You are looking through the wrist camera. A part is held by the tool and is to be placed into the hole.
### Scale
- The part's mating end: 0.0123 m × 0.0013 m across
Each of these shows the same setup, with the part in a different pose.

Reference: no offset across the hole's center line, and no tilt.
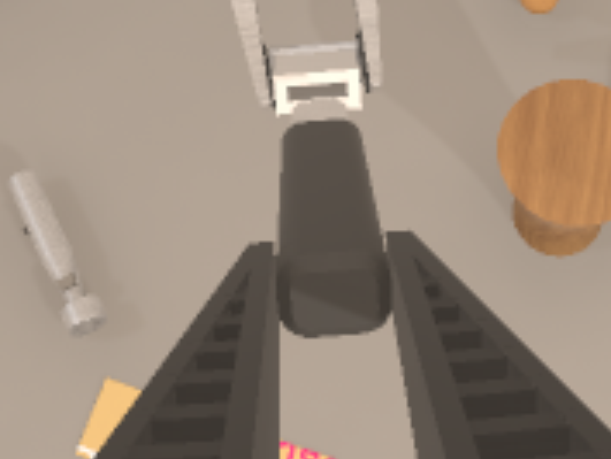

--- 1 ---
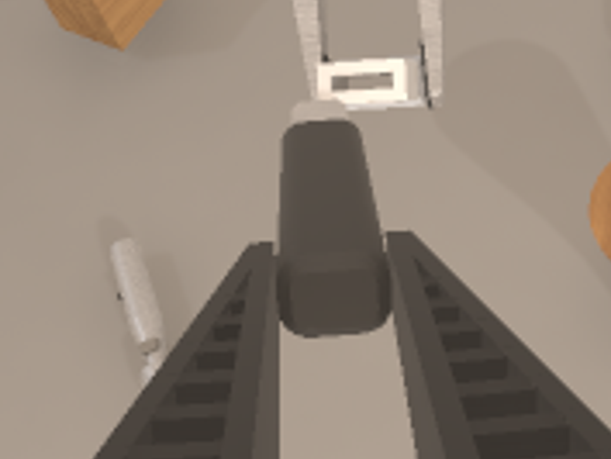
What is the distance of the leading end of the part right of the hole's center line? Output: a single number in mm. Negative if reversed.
-10.0
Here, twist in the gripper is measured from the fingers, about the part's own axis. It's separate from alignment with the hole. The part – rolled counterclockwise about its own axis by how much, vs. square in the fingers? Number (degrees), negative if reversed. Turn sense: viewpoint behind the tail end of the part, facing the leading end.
0.0
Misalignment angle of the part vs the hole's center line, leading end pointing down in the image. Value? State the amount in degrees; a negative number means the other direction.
-12.8
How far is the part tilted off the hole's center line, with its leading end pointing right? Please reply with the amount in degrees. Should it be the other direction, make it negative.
-11.9
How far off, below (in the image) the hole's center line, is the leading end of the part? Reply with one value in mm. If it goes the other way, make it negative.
4.6

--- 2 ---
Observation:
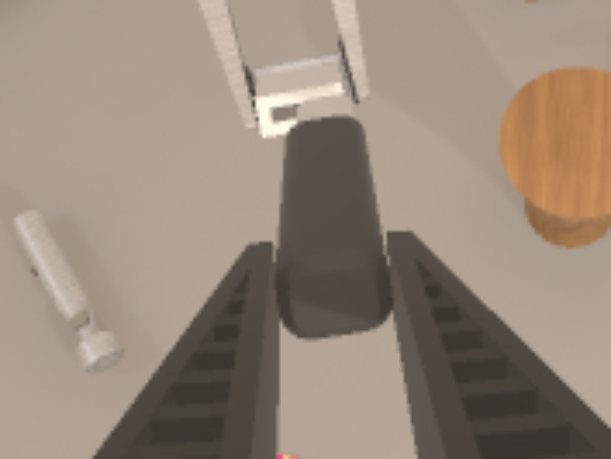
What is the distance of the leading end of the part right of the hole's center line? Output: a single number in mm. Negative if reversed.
5.3
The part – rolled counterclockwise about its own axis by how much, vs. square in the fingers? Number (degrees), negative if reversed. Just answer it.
5.2
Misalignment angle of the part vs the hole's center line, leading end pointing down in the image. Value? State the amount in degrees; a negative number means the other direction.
-0.5
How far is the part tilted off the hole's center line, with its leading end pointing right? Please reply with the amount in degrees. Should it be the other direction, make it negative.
0.7
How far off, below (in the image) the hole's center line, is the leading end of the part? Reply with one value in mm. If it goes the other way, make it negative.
-3.4

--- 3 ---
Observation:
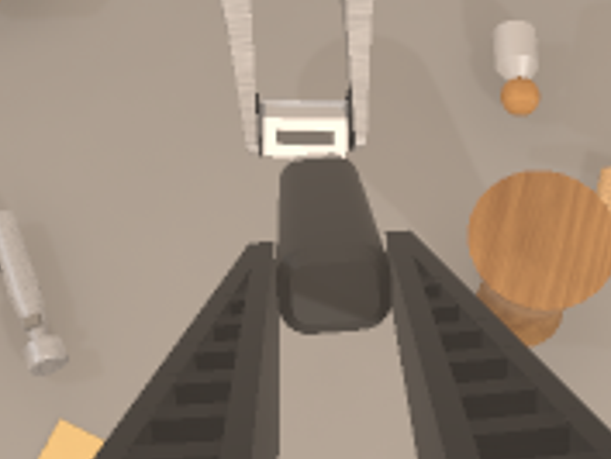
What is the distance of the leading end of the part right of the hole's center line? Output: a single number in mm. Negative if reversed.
2.0
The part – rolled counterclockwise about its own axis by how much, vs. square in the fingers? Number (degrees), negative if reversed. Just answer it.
0.1
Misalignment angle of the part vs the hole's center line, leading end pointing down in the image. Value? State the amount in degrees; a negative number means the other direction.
0.0
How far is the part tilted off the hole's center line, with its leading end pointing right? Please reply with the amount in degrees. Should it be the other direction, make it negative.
0.0
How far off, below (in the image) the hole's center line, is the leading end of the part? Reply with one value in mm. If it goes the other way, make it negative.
1.2

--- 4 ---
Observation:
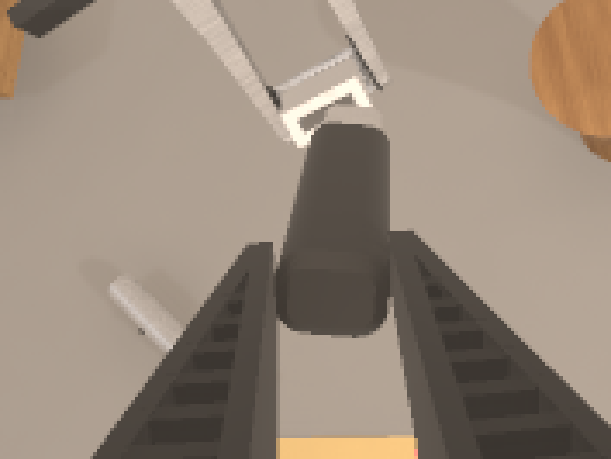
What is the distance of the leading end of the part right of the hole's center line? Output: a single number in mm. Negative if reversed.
6.1
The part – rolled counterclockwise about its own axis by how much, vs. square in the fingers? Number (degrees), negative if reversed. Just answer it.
-8.4
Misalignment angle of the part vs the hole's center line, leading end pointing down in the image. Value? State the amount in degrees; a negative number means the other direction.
0.6
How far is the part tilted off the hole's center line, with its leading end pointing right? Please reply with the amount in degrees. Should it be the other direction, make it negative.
4.3
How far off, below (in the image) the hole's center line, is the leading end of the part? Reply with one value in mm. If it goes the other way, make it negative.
-4.2
